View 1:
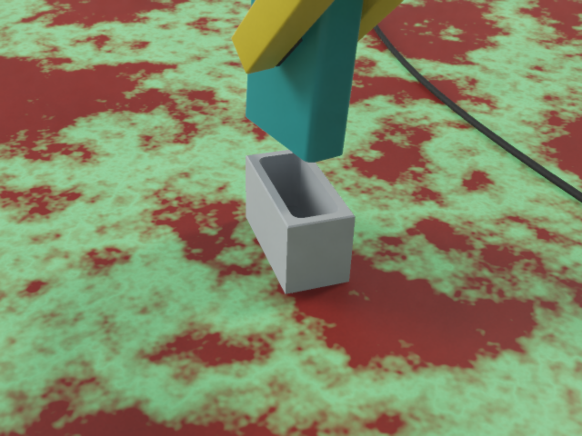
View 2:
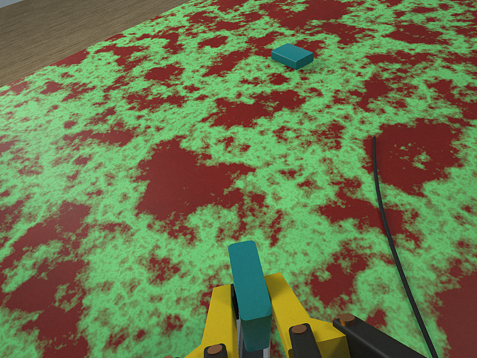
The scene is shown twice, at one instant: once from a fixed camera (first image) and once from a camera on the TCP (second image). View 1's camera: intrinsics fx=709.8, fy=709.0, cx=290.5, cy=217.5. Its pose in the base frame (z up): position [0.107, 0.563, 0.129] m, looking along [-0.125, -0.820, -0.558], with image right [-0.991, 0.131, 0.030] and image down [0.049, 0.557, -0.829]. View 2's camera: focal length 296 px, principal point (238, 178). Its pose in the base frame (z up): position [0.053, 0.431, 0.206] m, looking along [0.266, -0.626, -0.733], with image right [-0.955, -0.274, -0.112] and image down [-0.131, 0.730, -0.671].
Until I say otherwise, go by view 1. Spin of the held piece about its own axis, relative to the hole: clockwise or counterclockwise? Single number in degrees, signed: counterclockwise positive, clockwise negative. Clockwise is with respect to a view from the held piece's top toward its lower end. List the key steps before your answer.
Across its lower end, its midline runs from (273, 138) to (310, 129)
Matched to the hole, that would run from (270, 135) to (313, 132)
So it's rolled about 15° counterclockwise
So: 15
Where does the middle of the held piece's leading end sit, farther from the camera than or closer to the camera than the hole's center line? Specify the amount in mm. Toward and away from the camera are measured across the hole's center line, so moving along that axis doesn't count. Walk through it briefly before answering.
View 1: lower end at (292, 133), hole at (297, 183)
View 2: lower end at (251, 315), hole at (251, 336)
Let g be the gap along the axis, d the offset away from view 1's camera, and s the offset to the right in view 1
s ≈ -1.9 mm
In view 1 it looks 14.2 mm out along the axis: 0.86 g + 0.52 d = 14.2
In view 2 it looks 3.1 mm across the axis (right is positive): 0.65 d + 0.76 s = 3.1
Solving: g = 12.3 mm, d = 7.0 mm
So: 7.0 mm farther
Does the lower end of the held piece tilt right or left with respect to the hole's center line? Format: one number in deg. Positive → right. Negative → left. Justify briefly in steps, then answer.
Lower end at (292, 133)
20 mm back along its center line: (298, 67)
If it were straight, that would be at (294, 67)
The difference has a component of 3.7 px right
At about 3.68 px/mm, that's 3.7 / 3.68 = 1.0 mm
Its top leans asin(1.0 / 20) = 3° that way, so its lower end points left
So: -3
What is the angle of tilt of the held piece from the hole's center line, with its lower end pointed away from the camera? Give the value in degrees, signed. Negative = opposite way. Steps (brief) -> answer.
If it were straight, the held piece would be seen about 63° from end-on
It's seen about 64° from end-on
Its top leans 64 - 63 = 1° farther from the camera, so its lower end points closer to the camera
So: -1
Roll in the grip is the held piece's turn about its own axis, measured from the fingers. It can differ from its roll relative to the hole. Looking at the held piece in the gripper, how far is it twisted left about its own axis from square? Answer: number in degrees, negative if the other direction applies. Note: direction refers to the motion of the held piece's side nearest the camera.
0
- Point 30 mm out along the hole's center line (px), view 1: (300, 86)
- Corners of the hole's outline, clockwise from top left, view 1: (257, 158), (299, 152), (341, 211), (294, 219)
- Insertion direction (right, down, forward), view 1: [-0.03, 0.83, 0.56]
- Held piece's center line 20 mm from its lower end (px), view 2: (250, 302)
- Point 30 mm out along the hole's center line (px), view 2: (246, 319)
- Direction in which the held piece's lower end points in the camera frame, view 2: [0.06, 0.67, 0.74]
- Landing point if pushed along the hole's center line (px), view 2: (253, 322)
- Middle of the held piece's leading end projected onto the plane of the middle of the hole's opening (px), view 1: (290, 170)
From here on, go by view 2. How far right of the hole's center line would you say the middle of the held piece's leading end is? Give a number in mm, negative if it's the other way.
2.9
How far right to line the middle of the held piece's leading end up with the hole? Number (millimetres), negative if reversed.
-2.9
